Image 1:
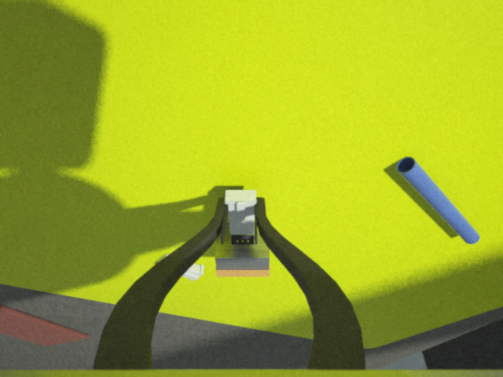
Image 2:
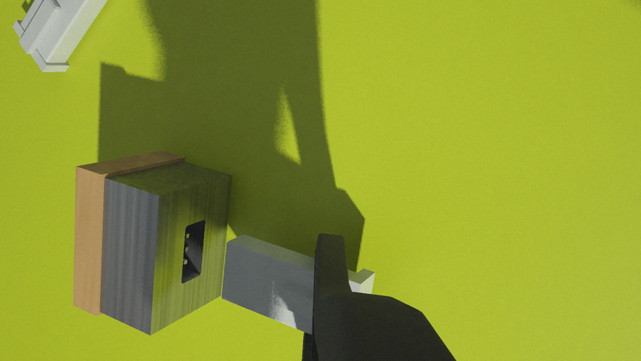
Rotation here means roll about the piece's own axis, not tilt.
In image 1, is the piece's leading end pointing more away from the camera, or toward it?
Away
